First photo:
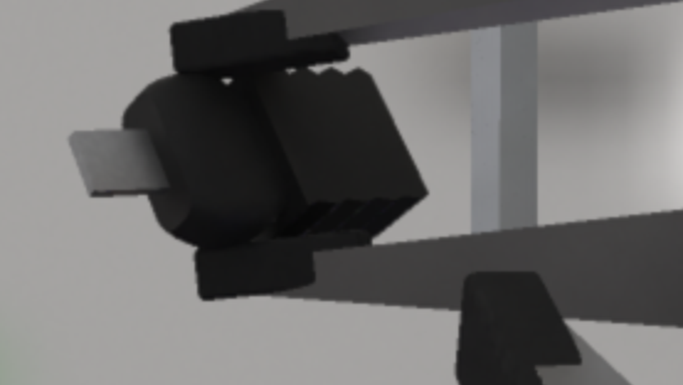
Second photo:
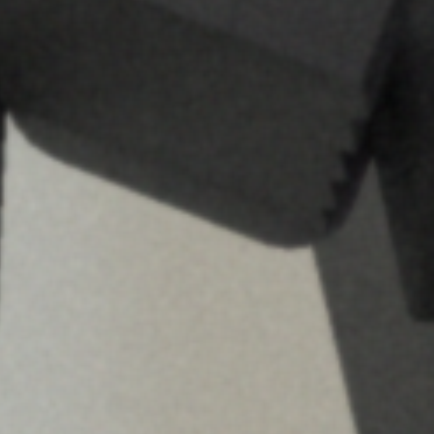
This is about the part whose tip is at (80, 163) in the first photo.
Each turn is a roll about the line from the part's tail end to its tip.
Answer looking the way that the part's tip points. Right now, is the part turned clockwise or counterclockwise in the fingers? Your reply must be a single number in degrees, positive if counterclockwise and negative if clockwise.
-23.9
